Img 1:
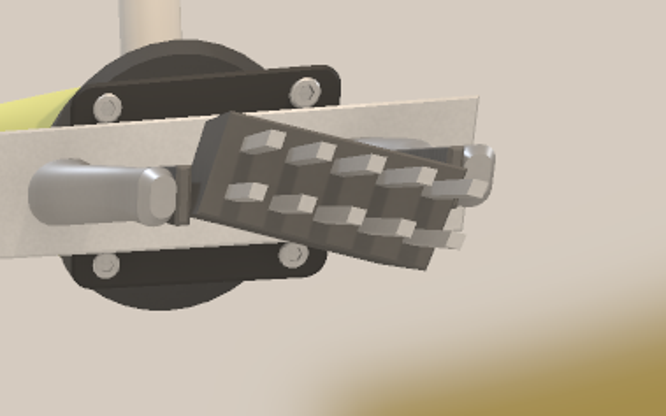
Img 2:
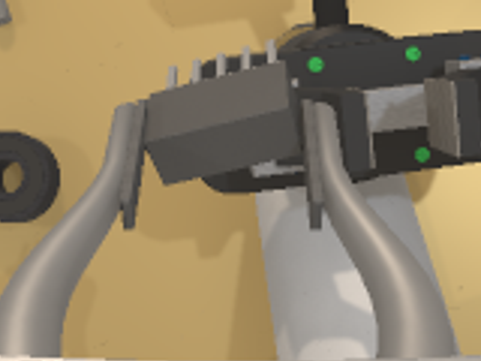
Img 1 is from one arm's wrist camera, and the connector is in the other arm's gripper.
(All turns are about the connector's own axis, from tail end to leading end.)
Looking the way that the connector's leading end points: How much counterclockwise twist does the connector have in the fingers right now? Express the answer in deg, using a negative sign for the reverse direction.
16.9
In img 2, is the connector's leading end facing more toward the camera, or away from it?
Away
